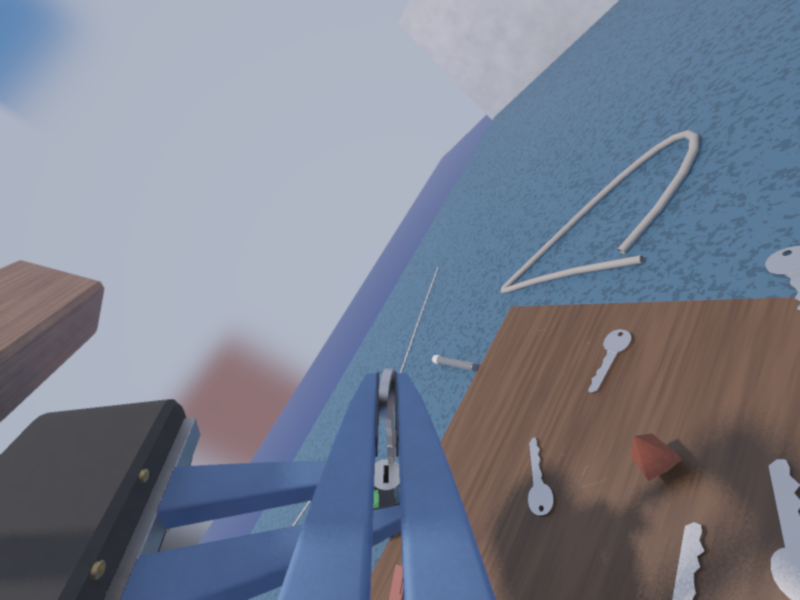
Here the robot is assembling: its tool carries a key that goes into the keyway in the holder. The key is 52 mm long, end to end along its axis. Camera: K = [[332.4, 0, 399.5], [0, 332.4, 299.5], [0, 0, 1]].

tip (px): (391, 463)
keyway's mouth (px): (386, 473)
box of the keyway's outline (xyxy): [383, 464, 389, 483]
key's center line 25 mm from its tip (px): (389, 424)
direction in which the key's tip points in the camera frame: [0.03, 0.88, 0.47]
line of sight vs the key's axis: 36 degrees
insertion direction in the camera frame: [-0.02, 0.89, 0.45]
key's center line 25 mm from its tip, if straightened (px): (392, 423)
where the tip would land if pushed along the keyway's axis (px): (391, 465)

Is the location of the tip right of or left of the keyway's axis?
right

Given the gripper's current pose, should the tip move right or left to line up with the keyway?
left

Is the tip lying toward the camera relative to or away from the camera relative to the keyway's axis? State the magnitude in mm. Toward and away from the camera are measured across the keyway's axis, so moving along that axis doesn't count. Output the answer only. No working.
4.1 mm away

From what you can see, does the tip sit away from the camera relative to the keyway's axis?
yes

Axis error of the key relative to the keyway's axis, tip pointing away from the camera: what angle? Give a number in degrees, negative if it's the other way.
1

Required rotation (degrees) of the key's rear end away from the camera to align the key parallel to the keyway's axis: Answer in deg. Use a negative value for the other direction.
1

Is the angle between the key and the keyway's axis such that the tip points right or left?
right

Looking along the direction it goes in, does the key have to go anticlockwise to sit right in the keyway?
Yes

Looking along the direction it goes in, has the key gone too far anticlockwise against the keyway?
No

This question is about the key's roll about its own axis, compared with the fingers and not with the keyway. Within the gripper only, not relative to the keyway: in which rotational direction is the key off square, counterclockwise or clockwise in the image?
Clockwise

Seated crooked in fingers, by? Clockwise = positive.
+11°

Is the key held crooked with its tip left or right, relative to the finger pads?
right
